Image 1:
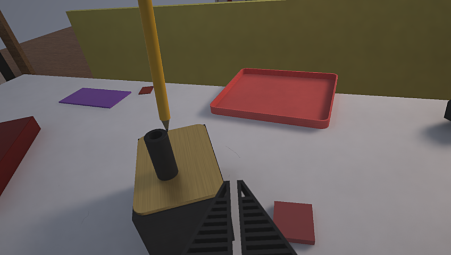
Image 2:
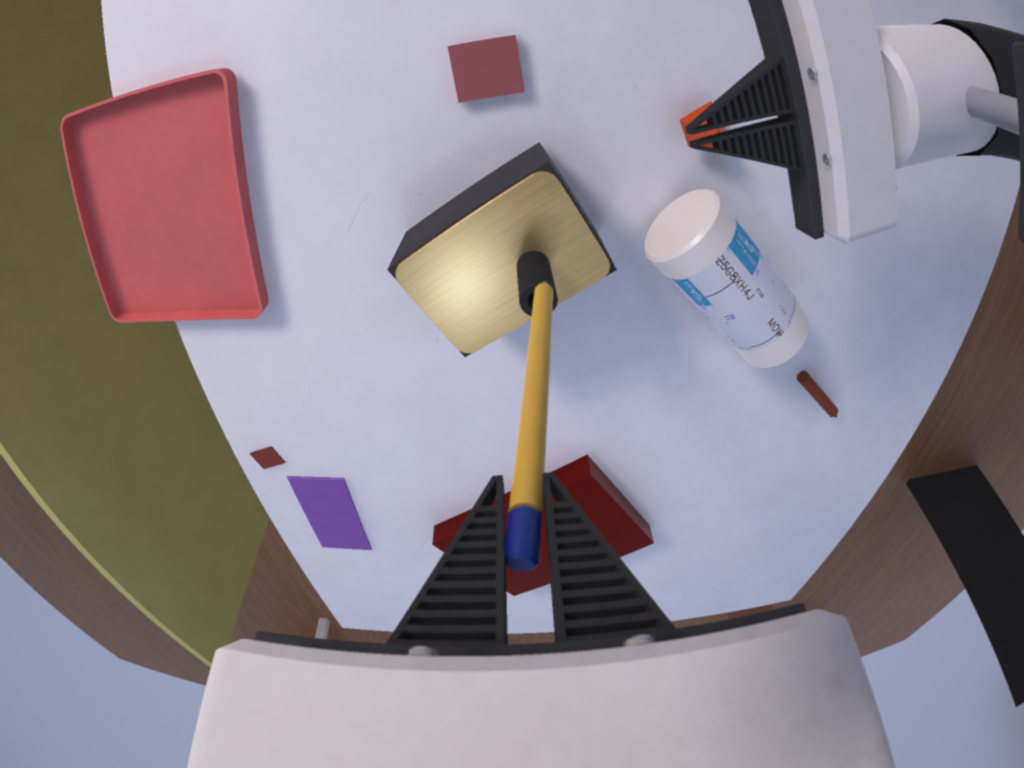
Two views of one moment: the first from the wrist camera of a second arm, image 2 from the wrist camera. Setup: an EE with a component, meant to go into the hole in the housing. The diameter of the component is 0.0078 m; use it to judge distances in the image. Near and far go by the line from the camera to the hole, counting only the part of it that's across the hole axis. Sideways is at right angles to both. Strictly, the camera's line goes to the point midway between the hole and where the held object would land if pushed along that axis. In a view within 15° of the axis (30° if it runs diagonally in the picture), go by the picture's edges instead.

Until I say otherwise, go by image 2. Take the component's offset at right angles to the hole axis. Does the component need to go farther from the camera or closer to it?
Farther from the camera, by 13 mm.
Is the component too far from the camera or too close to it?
Too close to the camera, by 13 mm.
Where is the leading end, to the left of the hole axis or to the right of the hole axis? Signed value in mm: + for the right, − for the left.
4
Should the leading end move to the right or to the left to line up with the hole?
Left
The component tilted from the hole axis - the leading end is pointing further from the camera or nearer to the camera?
Further
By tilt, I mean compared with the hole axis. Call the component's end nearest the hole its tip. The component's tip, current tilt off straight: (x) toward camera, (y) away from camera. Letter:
y
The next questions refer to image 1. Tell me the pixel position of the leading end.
(167, 131)
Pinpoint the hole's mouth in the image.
(155, 135)
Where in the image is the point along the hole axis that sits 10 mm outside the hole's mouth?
(152, 124)
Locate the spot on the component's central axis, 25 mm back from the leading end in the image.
(161, 99)
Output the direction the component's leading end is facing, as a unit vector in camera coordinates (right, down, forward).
[0.03, 0.87, 0.50]
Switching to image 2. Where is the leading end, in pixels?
(544, 281)
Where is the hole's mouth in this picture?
(538, 301)
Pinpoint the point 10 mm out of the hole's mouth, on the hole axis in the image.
(540, 311)
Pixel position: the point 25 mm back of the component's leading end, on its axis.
(542, 306)
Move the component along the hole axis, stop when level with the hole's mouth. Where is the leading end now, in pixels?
(543, 274)
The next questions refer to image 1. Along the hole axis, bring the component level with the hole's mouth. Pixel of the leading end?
(169, 138)
